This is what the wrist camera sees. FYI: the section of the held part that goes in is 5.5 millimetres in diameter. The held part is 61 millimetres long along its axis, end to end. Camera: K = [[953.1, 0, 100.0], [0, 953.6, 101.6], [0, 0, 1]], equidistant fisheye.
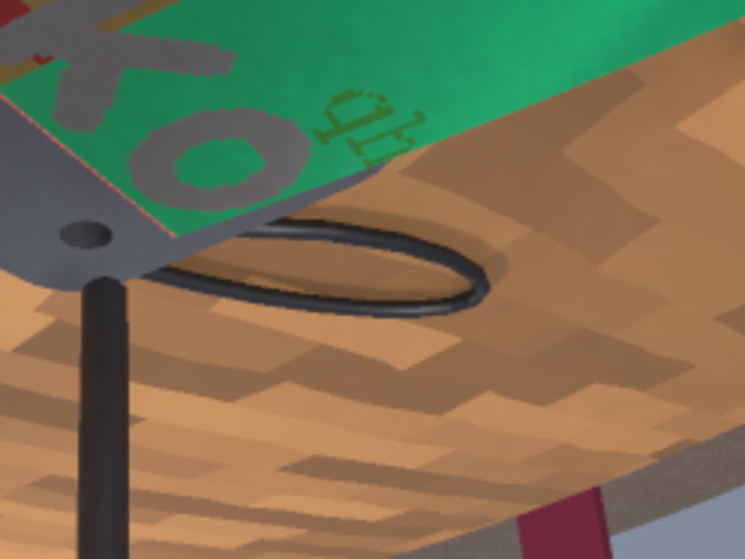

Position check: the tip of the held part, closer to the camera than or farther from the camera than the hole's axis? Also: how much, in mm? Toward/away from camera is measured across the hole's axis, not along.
Closer, 0.2 mm
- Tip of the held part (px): (105, 284)
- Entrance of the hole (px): (86, 235)
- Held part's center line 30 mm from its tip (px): (102, 532)
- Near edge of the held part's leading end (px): (105, 276)
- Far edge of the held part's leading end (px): (104, 291)
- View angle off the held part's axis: 62°
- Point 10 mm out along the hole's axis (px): (84, 308)
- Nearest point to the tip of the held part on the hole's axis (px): (85, 284)
